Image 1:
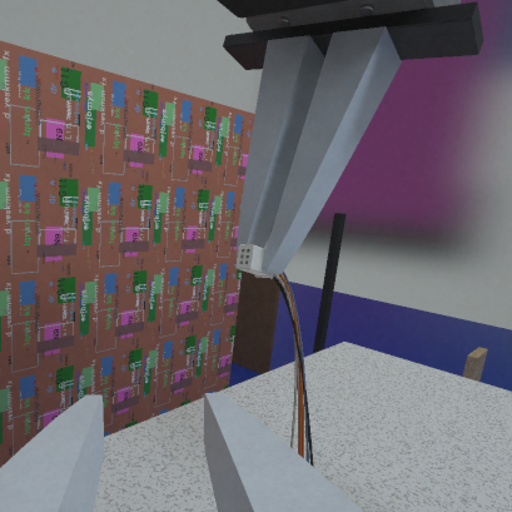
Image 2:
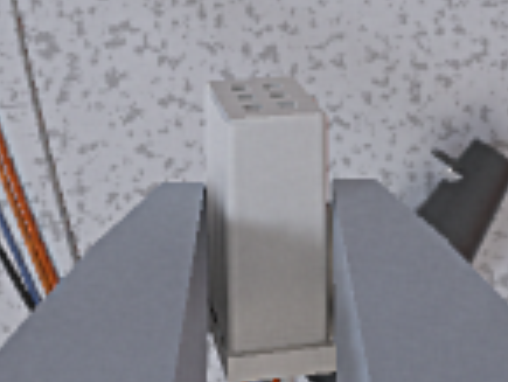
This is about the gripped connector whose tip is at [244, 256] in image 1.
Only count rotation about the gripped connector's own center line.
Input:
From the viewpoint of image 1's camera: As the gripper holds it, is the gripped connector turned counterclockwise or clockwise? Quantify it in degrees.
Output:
12° counterclockwise
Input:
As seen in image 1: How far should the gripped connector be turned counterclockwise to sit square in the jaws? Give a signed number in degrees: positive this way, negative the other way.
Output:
-12
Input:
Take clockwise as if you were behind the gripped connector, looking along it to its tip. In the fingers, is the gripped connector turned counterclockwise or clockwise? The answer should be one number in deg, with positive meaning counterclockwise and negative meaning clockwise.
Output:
-12
